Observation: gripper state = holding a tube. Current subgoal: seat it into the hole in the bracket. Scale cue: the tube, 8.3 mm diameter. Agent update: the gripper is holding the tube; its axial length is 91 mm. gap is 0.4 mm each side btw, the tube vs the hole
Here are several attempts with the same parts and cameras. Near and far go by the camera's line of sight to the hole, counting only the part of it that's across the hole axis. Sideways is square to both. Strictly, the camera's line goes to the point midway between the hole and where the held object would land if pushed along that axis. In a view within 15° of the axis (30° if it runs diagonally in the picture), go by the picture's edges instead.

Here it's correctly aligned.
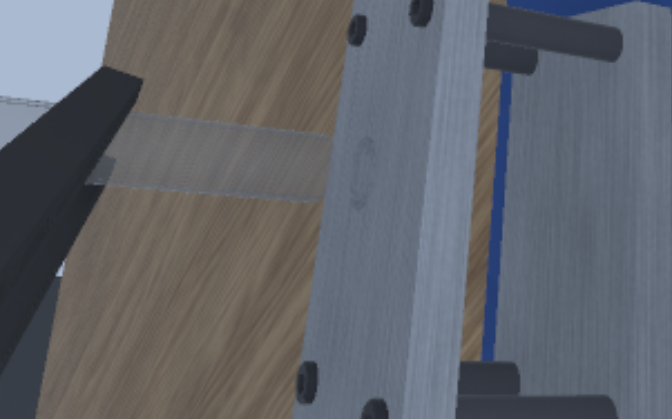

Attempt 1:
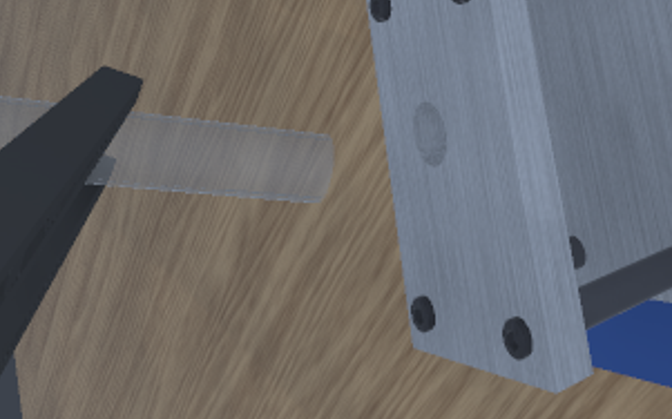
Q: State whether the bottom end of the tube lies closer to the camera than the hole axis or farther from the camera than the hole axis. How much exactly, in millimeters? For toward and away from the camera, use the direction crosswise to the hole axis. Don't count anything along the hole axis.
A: closer, 4.1 mm
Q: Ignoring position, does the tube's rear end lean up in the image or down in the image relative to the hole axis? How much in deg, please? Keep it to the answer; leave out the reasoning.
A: up, 18 deg
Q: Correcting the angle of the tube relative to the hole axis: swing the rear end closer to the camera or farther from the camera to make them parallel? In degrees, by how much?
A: closer, 5 deg
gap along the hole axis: 19.6 mm

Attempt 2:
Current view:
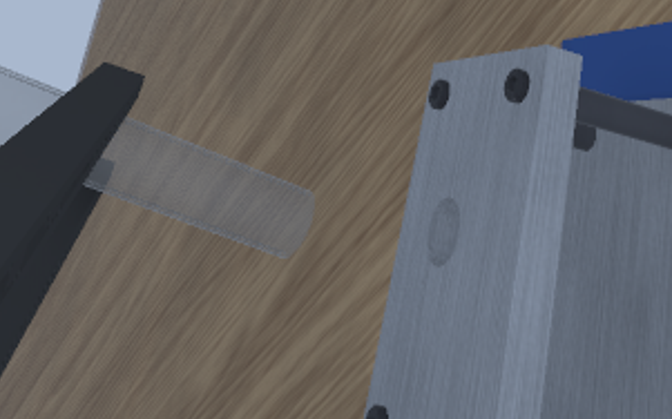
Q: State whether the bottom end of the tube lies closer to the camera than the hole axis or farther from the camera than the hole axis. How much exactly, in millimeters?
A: closer, 3.2 mm
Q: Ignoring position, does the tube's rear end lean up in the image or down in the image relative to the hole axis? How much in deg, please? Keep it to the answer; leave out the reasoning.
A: up, 8 deg
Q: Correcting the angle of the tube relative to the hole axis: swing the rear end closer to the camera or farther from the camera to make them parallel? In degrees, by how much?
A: farther, 4 deg
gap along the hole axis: 23.6 mm
